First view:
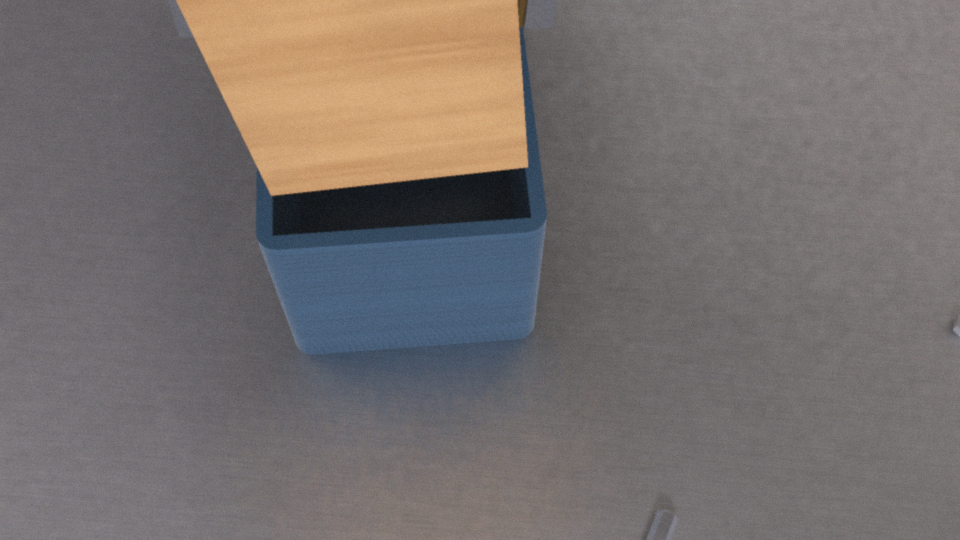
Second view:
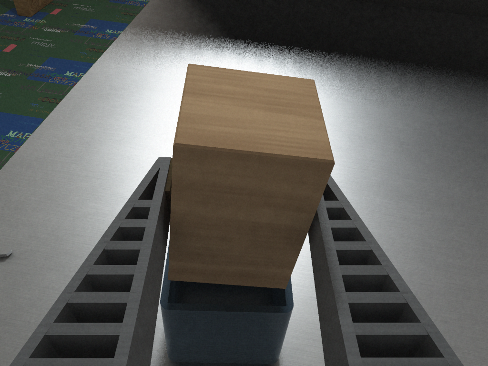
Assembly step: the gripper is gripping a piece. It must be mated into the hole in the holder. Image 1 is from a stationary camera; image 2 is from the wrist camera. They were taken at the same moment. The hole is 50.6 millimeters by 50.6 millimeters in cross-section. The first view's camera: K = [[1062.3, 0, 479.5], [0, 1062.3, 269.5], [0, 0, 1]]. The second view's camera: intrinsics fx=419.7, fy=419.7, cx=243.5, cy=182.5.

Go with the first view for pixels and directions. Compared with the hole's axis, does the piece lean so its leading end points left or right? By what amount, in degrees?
right, 5°
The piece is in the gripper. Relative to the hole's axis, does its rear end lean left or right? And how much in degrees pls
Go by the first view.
left, 5°
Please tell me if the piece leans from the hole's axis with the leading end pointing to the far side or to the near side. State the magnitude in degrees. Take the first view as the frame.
0°
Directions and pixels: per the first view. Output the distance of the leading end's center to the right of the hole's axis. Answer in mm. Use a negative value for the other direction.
0.4
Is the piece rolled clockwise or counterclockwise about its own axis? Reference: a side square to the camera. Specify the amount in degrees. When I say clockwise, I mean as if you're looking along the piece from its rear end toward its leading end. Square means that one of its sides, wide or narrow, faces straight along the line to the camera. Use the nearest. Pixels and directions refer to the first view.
clockwise, 8°
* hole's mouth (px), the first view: [396, 120]
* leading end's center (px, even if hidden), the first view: [393, 79]
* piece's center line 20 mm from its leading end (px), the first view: [377, 10]
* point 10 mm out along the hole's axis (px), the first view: [393, 91]
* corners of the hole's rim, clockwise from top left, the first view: [274, 32], [506, 18], [531, 217], [272, 235]
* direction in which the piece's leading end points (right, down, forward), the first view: [0.08, 0.45, 0.89]
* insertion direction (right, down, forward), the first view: [0.00, 0.46, 0.89]
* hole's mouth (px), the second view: [228, 255]
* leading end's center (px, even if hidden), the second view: [228, 238]
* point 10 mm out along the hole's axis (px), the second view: [229, 242]
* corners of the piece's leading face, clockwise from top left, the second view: [181, 196], [276, 205], [283, 288], [169, 279]
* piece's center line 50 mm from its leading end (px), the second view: [245, 153]
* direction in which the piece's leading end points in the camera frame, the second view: [-0.14, 0.71, 0.68]
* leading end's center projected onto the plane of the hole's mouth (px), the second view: [227, 256]
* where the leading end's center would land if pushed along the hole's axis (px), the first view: [398, 119]
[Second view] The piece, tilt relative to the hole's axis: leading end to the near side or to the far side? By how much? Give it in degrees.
0°
